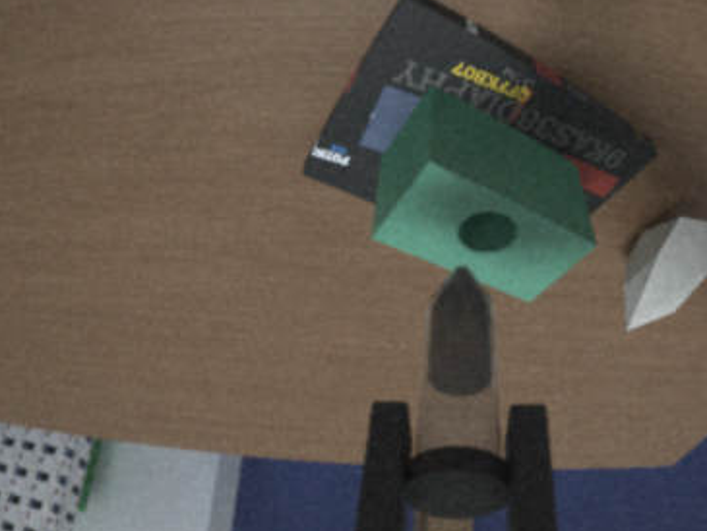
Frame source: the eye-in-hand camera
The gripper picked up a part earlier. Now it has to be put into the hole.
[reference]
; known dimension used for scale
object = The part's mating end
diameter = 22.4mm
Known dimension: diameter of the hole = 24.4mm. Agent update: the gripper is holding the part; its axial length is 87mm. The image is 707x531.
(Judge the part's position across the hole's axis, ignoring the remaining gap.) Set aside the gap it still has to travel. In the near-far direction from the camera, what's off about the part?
It's too near the camera.
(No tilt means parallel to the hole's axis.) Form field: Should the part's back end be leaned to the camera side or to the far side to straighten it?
The back end should be leaned 10° to the far side.
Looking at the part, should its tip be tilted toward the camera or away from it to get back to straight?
toward
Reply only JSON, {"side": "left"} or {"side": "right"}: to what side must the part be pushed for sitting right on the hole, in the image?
{"side": "right"}
